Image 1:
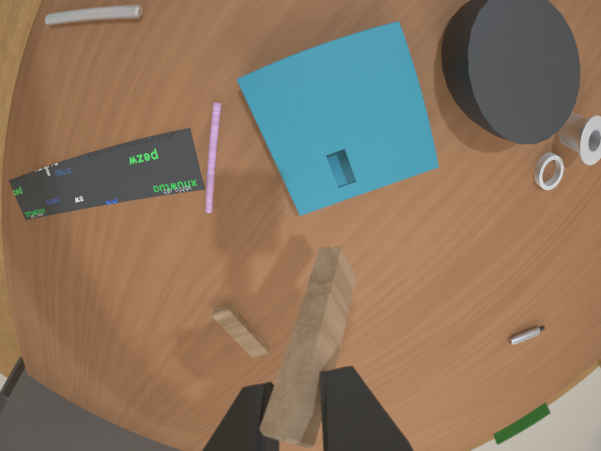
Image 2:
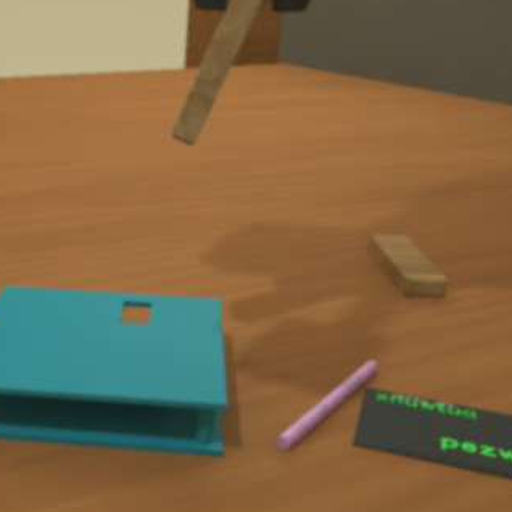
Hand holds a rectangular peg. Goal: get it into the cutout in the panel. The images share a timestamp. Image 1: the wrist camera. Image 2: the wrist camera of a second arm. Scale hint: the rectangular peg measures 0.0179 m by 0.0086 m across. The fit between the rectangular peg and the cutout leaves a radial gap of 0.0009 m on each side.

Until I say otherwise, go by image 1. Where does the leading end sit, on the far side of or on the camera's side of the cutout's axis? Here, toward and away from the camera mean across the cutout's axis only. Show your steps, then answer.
Image 1: leading end at x=338, y=260, cutout at x=341, y=168
Image 2: leading end at x=181, y=140, cutout at x=136, y=312
Let g be the gap along the axis, d the offset away from image 1's camera, and s the offset to the right in image 1
s ≈ -11.3 mm
In image 1 it looks 30.9 mm out along the axis: 0.37 g + 0.93 d + 0.09 s = 30.9
In image 2 it looks 59.1 mm out along the axis: 0.92 g + 0.39 d + 0.05 s = 59.1
Solving: g = 60.5 mm, d = 10.2 mm
So: far side

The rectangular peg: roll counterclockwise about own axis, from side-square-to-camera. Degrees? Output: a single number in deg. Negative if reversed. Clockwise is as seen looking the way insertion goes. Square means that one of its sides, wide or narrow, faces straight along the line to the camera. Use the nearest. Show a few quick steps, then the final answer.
Across its leading end, its midline runs from x=331, y=261 to x=346, y=260
Square to the camera, that would run from x=330, y=258 to x=347, y=262
So it's rolled about 27° counterclockwise
So: 27

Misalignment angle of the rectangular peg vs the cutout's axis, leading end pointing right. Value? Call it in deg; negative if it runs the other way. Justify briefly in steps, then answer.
Leading end at x=338, y=260
50 mm back along its center line: x=302, y=394
If it were straight, that would be at x=359, y=382
The difference has a component of 64.5 px left
At about 3.71 px/mm, that's 64.5 / 3.71 = 17.4 mm
Its tail end leans asin(17.4 / 50) = 20° that way, so its leading end points right
So: 20

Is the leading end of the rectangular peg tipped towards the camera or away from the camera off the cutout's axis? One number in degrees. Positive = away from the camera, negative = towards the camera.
-11

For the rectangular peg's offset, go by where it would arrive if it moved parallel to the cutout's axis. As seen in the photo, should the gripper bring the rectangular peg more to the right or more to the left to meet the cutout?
It should bring it more to the right.

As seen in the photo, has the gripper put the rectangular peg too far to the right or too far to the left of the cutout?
It has put it too far to the left.

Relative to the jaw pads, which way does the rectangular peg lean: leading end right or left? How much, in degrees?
right, 21°
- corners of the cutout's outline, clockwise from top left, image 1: x=325, y=155, x=344, y=148, x=356, y=181, x=338, y=188
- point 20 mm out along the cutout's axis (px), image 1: x=347, y=183
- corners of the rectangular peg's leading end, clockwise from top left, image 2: x=172, y=136, x=188, y=143, x=190, y=145, x=173, y=138
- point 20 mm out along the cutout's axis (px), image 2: x=138, y=260
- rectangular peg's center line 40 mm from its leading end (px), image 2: x=233, y=24
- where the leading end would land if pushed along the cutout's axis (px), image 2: x=170, y=304
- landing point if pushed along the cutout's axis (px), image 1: x=325, y=192
